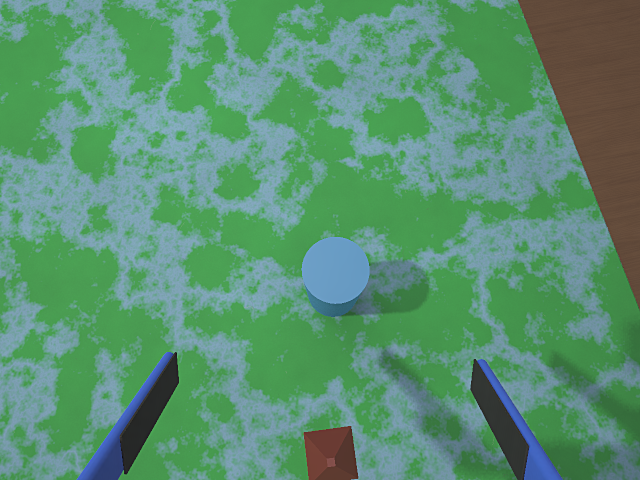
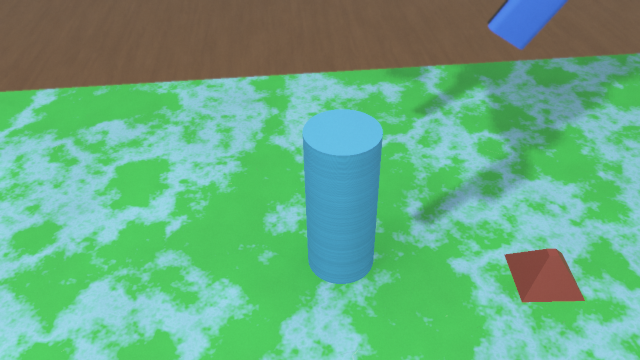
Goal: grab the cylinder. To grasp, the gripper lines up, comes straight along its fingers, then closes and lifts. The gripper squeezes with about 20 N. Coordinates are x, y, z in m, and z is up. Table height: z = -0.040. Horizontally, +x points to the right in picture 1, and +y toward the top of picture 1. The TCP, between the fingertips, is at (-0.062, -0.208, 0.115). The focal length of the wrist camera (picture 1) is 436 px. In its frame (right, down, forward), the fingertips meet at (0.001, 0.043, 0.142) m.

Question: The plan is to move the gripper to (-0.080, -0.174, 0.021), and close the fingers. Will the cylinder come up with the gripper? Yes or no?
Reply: No

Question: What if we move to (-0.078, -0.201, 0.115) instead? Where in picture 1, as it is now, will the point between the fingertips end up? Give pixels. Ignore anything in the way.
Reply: (276, 350)

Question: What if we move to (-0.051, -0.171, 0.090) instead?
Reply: (351, 274)

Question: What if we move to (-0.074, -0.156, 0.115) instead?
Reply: (291, 219)
